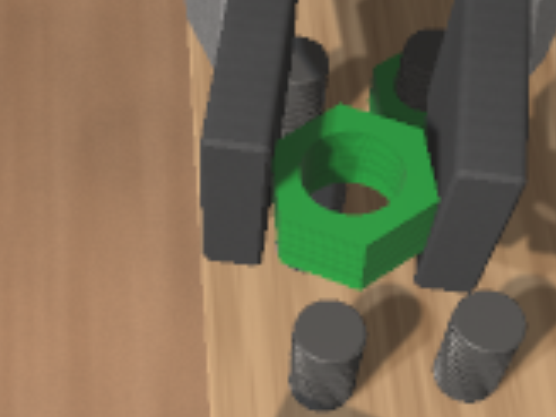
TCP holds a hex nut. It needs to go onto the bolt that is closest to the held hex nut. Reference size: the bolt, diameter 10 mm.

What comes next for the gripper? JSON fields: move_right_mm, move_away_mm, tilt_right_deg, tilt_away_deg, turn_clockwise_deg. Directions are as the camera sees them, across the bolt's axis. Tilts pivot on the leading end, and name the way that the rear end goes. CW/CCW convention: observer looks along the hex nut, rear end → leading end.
{"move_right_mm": 0.0, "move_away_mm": -0.2, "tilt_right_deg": 2, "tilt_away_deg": -1, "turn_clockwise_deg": 0}
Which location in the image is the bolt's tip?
(330, 329)
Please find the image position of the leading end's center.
(347, 221)
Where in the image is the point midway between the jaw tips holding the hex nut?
(348, 225)
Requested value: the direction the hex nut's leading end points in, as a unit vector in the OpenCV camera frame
[0.05, 0.46, 0.89]
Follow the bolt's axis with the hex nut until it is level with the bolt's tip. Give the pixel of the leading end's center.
(330, 328)
